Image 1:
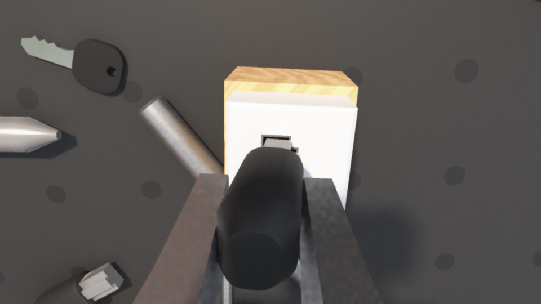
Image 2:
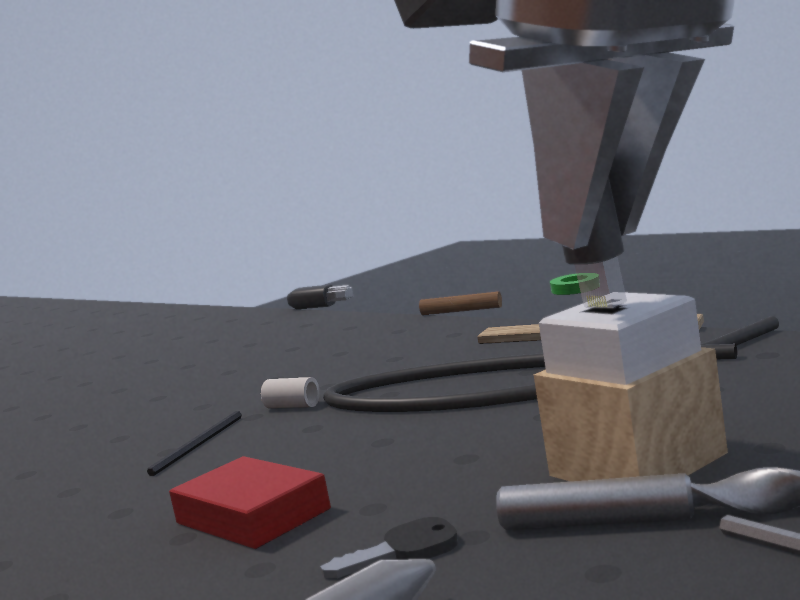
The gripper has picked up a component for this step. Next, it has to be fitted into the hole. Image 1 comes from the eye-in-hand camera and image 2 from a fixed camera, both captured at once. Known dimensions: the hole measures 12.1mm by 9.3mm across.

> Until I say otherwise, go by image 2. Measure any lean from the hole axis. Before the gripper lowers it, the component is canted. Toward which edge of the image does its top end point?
Left

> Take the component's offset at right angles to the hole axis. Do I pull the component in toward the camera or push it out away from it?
Pull it in toward the camera, 0.6 mm.

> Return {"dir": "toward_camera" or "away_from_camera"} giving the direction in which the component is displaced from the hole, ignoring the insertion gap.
{"dir": "away_from_camera"}

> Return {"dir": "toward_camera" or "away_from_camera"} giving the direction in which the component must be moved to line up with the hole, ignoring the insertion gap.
{"dir": "toward_camera"}

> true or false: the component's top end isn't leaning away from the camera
true

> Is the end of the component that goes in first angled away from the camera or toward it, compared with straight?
away

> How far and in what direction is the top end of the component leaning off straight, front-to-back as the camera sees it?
1.7° toward the camera
